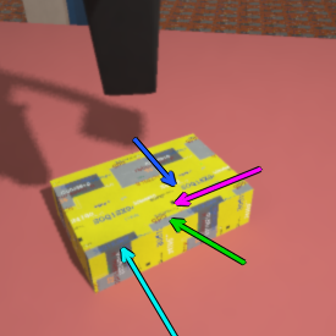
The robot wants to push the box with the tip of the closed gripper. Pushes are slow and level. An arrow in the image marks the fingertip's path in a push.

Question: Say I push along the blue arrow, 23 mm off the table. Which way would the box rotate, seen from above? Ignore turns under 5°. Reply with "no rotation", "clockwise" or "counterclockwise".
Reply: clockwise
